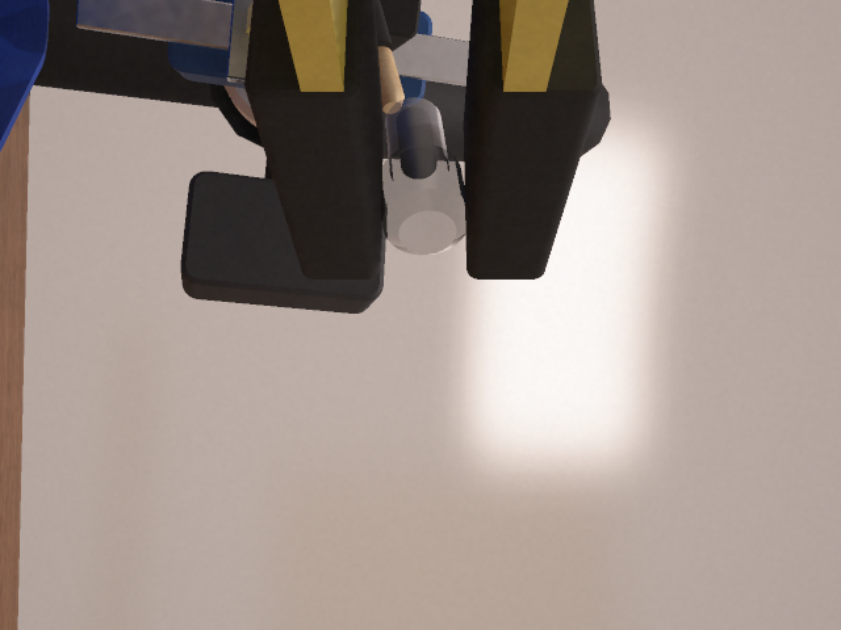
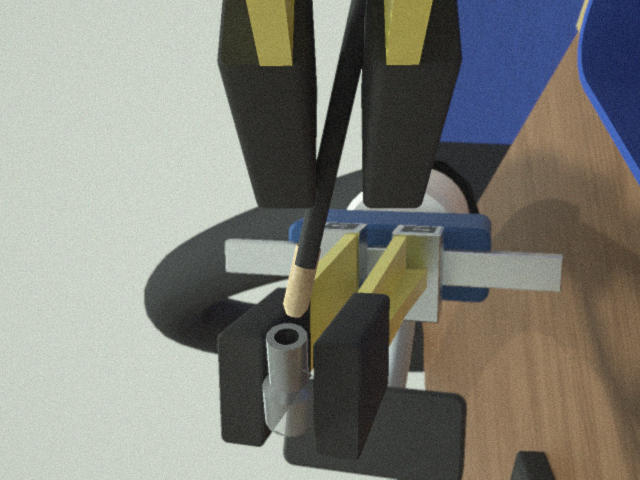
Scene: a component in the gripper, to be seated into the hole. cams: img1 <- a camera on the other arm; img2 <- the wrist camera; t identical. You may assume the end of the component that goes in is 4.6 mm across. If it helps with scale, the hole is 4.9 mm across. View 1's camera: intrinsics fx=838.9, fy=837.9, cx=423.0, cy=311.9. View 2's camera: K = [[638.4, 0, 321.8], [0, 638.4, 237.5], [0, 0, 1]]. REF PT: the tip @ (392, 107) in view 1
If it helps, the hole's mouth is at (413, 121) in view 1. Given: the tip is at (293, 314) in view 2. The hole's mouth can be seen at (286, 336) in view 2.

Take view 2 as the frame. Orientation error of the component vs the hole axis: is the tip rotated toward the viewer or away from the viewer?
Toward
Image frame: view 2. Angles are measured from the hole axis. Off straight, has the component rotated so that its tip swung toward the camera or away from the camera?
Toward the camera
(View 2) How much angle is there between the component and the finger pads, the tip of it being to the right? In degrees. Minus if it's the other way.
-13
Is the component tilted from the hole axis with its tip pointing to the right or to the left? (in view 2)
Left
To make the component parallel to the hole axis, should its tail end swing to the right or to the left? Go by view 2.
Left
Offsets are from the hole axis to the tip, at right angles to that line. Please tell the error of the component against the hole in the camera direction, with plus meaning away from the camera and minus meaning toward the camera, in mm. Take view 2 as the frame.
-3.7 mm
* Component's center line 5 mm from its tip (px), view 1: (385, 82)
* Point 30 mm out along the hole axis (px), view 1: (400, 18)
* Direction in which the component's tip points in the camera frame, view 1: [0.23, 0.89, -0.39]
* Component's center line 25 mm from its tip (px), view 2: (323, 182)
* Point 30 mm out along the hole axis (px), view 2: (278, 200)
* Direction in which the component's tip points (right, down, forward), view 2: [-0.22, 0.94, 0.26]
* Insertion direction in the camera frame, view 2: [0.01, 0.85, 0.52]
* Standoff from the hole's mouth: 0.0084 m
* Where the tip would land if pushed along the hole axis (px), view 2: (295, 348)
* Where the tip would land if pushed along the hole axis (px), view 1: (395, 140)
